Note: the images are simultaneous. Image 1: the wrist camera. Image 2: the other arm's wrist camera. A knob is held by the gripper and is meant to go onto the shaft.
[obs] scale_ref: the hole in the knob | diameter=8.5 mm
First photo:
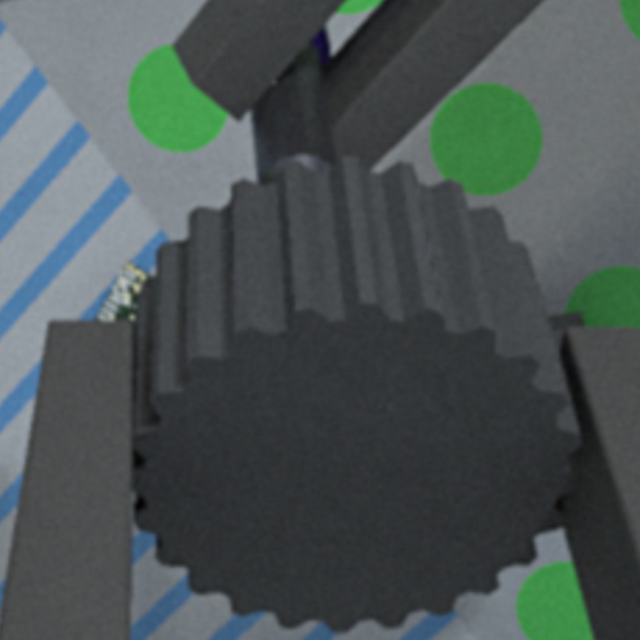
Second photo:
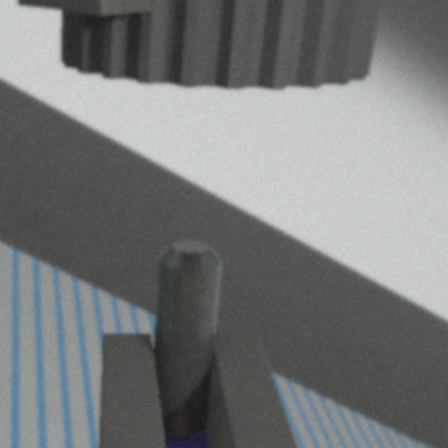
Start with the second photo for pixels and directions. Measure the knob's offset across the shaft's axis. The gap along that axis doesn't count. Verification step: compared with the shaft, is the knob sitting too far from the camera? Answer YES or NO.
NO
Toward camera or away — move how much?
2.4 mm away from the camera.
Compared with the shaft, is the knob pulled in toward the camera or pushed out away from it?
Pulled in
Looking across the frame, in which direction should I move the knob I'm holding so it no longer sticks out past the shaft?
To the left.
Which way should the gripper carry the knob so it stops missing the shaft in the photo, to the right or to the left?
It should carry it to the left.
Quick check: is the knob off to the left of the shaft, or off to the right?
It's off to the right.
